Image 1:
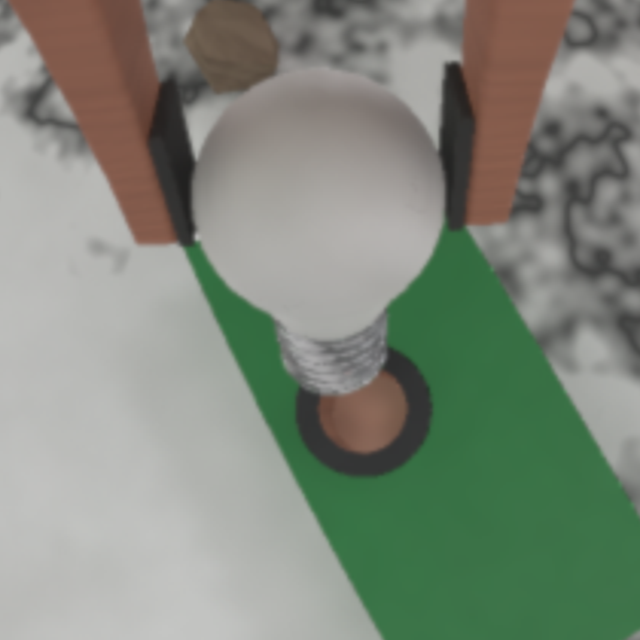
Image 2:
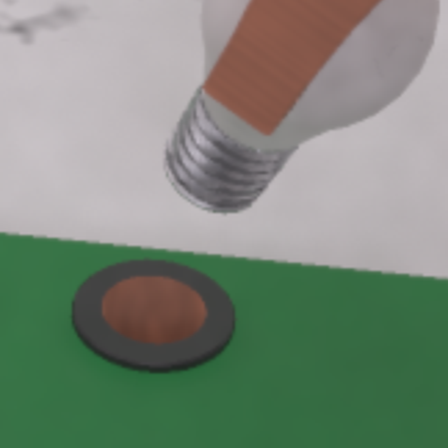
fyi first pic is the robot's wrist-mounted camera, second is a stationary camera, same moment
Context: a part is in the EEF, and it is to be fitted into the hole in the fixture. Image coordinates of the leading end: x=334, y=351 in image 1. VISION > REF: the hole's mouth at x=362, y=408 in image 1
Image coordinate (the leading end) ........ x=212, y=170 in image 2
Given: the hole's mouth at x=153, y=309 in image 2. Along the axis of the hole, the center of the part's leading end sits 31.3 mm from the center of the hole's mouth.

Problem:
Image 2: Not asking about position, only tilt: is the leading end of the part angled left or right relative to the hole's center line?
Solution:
left
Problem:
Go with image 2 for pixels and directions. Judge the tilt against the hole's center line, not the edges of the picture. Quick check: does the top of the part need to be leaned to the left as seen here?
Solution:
Yes.
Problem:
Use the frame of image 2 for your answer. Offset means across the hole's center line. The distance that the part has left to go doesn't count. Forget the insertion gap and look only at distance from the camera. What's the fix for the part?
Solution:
Move it away from the camera.
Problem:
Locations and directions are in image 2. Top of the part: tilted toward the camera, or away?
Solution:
Toward
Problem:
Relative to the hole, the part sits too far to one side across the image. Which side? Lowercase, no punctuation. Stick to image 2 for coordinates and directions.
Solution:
right
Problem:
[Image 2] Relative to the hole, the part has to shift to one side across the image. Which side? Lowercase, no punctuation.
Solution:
left
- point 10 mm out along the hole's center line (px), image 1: x=355, y=405
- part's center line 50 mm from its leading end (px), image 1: x=310, y=107
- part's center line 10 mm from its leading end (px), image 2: x=238, y=131
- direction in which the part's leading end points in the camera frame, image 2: [-0.23, 0.45, 0.86]
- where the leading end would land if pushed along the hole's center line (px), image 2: x=191, y=324
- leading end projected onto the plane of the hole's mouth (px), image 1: x=359, y=373
